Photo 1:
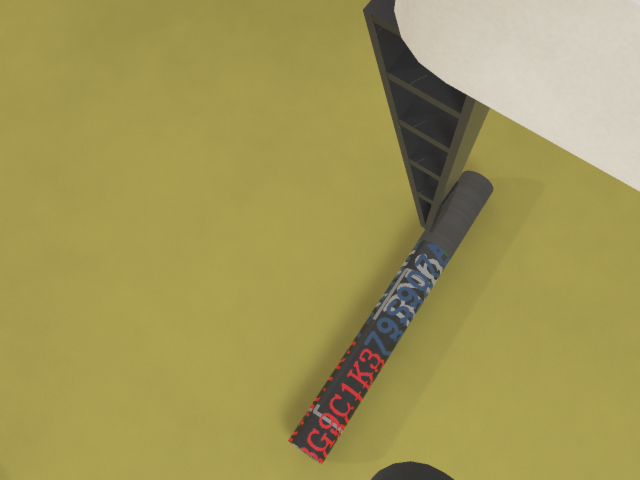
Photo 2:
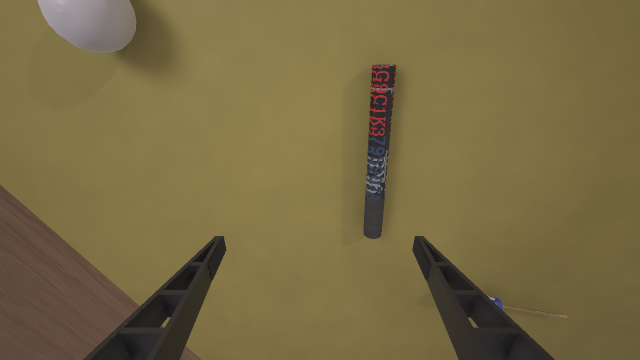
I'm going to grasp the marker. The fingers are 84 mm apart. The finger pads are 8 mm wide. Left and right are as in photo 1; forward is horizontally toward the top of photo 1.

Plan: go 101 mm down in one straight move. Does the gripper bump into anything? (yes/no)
yes
